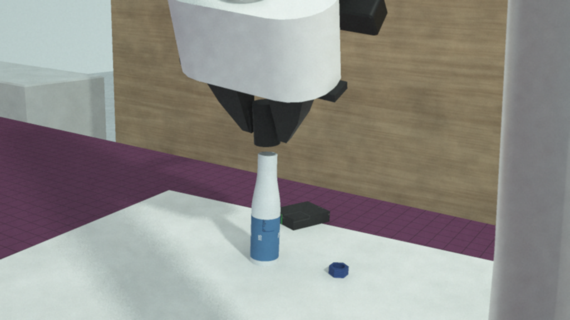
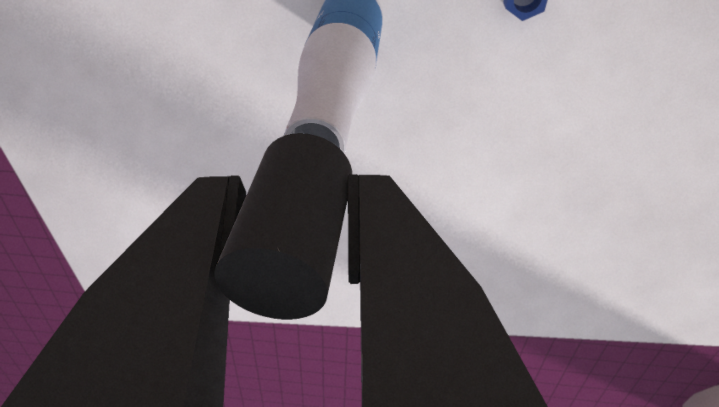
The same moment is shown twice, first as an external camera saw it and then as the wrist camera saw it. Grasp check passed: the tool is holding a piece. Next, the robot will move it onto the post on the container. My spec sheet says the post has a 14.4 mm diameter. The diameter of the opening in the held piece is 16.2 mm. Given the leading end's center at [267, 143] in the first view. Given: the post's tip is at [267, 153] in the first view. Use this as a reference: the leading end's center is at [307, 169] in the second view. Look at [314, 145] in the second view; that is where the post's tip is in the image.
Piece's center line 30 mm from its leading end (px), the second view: [272, 280]
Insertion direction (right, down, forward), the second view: [0.09, -0.63, 0.77]
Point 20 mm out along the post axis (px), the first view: [268, 127]
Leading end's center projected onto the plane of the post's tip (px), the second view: [313, 149]

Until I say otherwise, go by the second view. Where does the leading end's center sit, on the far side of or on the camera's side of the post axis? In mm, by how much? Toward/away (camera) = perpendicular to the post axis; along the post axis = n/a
Far side, 0.9 mm

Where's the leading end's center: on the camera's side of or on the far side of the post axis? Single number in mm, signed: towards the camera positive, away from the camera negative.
-0.9
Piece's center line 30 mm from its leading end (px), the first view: [265, 103]
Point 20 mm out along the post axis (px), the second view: [297, 201]
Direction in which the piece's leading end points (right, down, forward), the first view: [0.03, 0.95, 0.31]
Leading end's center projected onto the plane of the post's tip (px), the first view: [266, 154]

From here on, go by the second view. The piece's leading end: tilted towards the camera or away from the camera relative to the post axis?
Towards

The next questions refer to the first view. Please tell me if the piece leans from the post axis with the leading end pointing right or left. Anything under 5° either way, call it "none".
none

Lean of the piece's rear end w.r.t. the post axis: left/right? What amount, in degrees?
Left, 4°

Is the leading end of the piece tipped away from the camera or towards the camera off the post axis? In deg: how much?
Away, 2°

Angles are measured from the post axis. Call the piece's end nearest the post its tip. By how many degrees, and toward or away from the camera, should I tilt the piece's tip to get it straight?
2 degrees, toward the camera.

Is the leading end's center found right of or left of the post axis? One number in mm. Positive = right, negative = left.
-0.6
